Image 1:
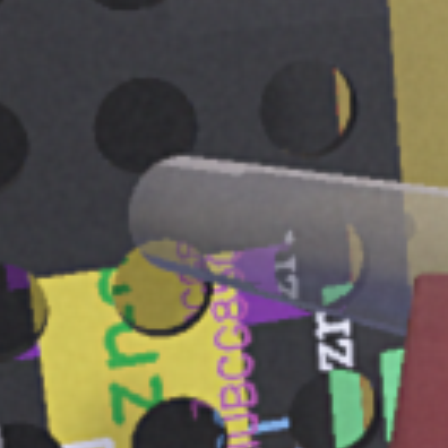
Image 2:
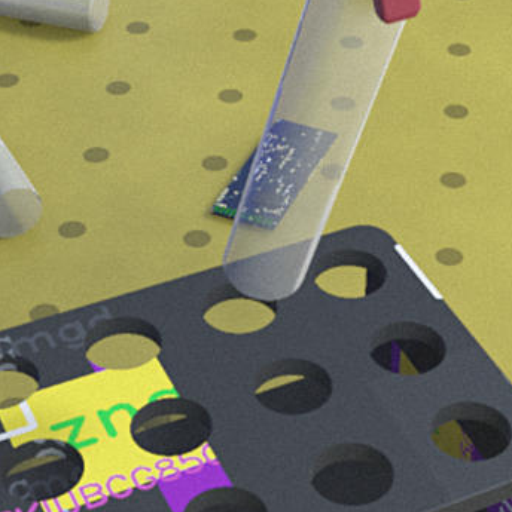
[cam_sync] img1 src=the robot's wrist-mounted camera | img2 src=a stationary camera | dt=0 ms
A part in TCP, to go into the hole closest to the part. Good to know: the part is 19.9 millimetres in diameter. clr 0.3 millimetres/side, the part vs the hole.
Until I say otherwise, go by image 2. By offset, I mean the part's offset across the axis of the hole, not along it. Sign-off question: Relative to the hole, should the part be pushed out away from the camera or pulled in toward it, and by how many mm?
Out away from the camera, 4 mm
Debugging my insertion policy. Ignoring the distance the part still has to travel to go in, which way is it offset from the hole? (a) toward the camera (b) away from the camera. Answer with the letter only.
a
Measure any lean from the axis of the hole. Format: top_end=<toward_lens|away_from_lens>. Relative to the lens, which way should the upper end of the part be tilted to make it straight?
top_end=away_from_lens
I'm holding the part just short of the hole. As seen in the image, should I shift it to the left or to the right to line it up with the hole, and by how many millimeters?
To the right, 8 mm
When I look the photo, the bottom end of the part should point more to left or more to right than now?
right
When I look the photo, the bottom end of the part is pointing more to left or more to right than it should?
left
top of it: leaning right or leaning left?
right
